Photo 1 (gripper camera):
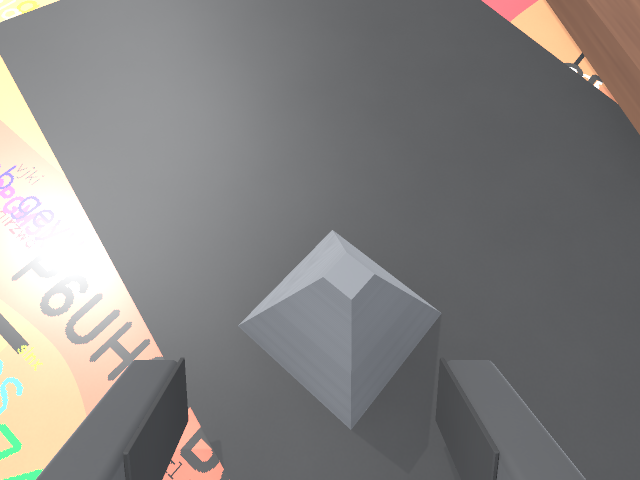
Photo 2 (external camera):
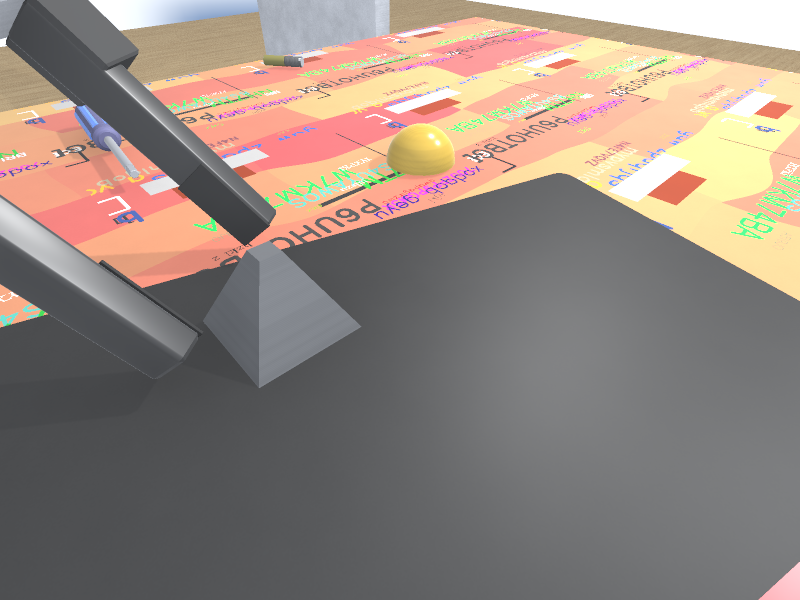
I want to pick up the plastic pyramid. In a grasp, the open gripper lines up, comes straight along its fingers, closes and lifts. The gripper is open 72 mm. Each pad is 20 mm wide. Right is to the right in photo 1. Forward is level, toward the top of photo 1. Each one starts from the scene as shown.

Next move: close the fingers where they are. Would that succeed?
No.

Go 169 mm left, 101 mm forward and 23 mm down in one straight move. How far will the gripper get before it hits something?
About 16 mm

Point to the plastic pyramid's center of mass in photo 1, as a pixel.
(342, 308)
